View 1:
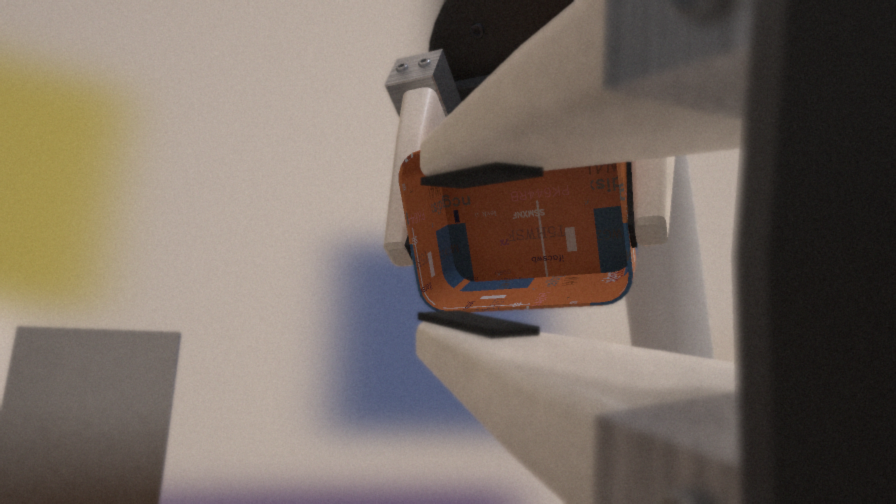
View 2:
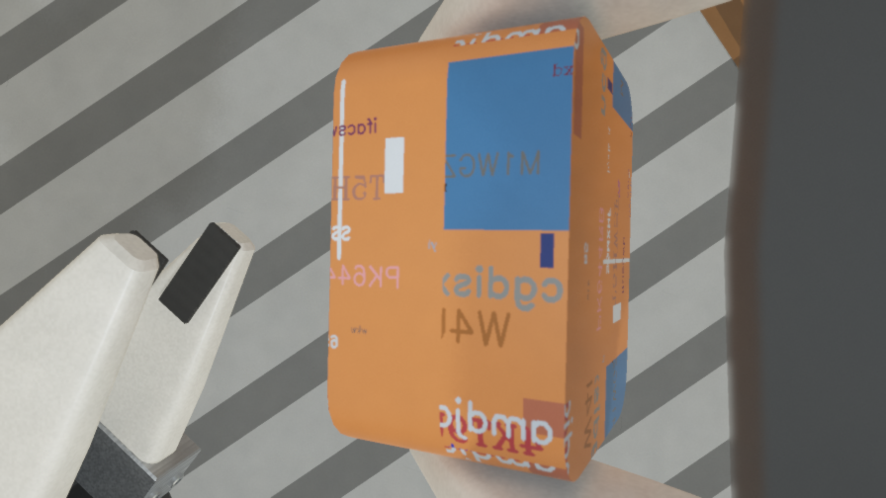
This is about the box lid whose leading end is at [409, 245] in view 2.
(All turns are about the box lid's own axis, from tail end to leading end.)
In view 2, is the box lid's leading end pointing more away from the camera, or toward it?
Away
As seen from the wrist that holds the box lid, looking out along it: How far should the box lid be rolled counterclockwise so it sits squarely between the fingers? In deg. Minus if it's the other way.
0
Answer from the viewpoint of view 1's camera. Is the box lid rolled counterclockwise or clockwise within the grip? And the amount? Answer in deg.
0°
